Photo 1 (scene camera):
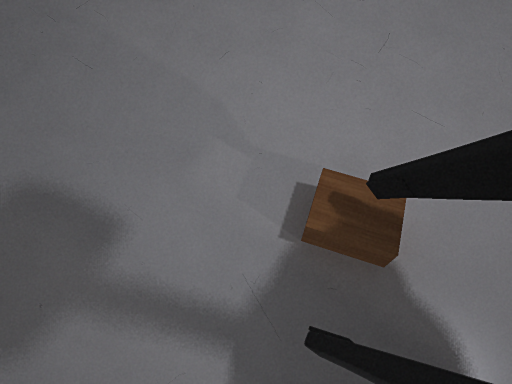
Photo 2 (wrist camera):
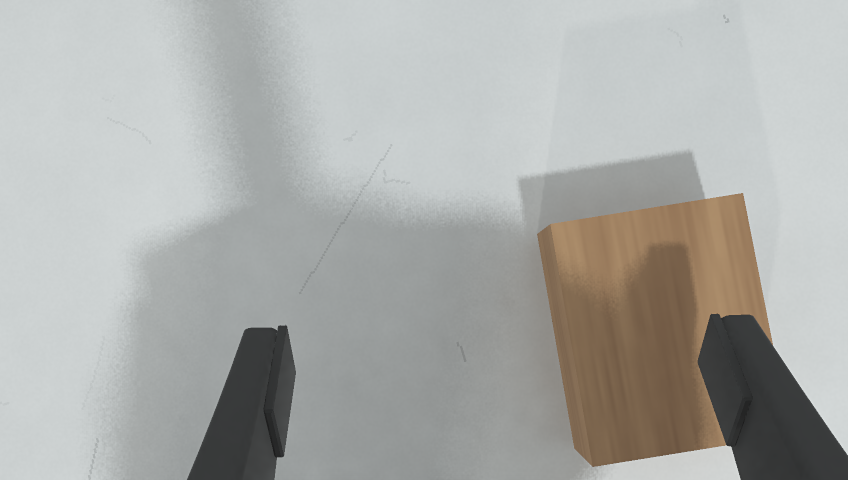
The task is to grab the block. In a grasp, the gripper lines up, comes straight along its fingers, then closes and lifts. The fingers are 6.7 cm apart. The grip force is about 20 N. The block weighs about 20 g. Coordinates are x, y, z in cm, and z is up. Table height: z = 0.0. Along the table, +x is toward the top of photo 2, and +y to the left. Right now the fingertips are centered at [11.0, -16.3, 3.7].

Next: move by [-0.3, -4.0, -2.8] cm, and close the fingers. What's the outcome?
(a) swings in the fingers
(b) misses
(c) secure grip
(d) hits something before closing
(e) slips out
c

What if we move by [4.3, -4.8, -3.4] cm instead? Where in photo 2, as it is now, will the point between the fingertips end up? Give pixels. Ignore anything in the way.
[713, 130]

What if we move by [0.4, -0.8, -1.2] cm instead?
[535, 315]

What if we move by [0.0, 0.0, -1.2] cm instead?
[491, 340]

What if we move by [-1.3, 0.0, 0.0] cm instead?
[497, 425]

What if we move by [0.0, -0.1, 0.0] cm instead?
[504, 342]
